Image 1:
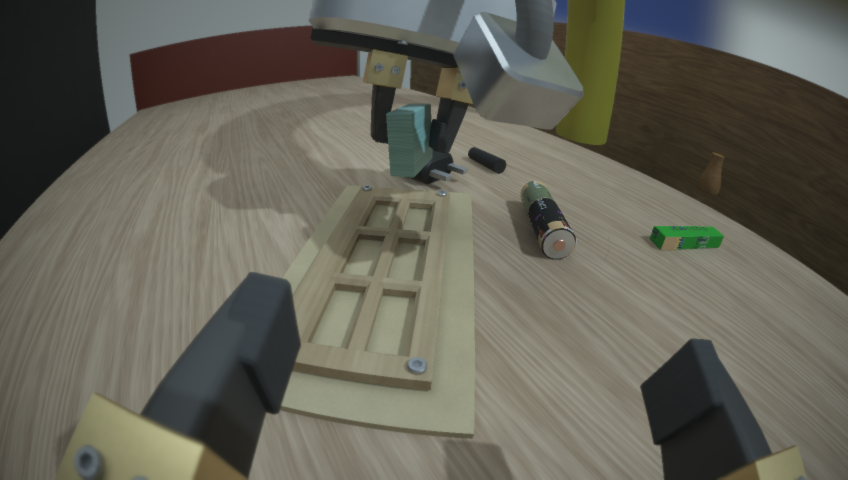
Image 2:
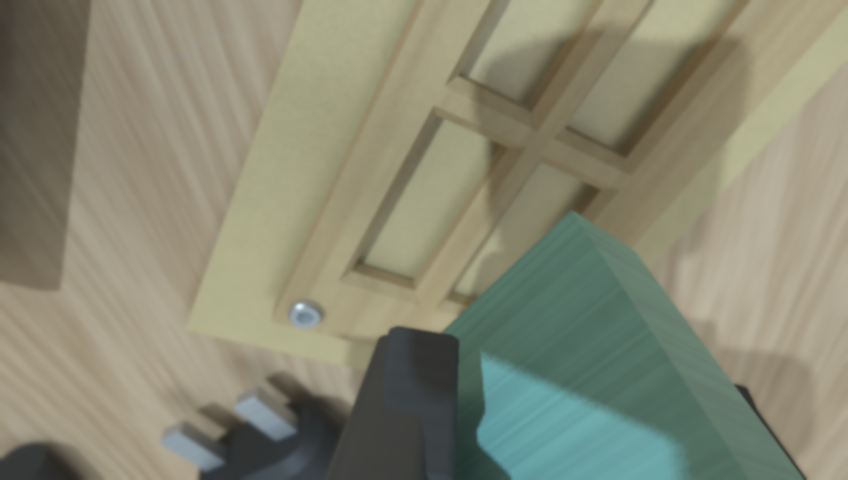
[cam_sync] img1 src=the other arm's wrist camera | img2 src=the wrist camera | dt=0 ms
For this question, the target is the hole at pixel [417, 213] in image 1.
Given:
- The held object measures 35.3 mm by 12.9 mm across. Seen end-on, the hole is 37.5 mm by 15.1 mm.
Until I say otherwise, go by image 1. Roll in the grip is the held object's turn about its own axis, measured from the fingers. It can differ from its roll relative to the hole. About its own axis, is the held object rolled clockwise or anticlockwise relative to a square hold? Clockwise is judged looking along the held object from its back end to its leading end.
clockwise
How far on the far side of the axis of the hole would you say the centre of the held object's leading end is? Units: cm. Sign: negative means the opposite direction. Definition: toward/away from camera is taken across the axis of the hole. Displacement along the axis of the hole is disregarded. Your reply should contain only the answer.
-0.8
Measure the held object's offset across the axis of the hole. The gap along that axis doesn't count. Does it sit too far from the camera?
No.
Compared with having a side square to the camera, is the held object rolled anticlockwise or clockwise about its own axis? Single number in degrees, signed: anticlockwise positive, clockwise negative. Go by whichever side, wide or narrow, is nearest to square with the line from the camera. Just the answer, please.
-18
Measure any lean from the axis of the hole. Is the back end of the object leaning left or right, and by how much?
Left, 4°
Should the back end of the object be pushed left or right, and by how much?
Right, 4°
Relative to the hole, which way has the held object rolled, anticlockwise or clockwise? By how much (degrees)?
10 degrees clockwise
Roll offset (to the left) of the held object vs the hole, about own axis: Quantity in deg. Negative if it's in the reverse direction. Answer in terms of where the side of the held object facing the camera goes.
+10
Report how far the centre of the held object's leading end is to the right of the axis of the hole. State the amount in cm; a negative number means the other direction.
-0.4
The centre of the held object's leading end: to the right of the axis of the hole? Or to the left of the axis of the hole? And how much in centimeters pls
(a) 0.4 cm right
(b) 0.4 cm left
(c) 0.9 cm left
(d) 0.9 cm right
b
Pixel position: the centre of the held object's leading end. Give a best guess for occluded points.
[413, 167]
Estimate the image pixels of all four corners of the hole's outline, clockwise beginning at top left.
[409, 199], [432, 201], [427, 229], [400, 227]
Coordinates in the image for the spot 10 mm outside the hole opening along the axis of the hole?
[418, 198]
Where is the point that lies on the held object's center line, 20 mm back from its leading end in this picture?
[411, 131]
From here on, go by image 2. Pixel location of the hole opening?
[426, 219]
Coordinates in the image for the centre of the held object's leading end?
[503, 316]
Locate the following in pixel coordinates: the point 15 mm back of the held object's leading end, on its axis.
[543, 416]
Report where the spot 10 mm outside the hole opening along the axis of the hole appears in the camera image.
[433, 251]
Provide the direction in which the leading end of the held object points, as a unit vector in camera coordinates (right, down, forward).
[-0.18, -0.64, 0.75]
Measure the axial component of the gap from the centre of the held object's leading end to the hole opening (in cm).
3.3
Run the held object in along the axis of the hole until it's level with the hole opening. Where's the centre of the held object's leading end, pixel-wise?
[459, 191]
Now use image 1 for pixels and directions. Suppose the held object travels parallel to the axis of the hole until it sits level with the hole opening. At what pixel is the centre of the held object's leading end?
[411, 219]
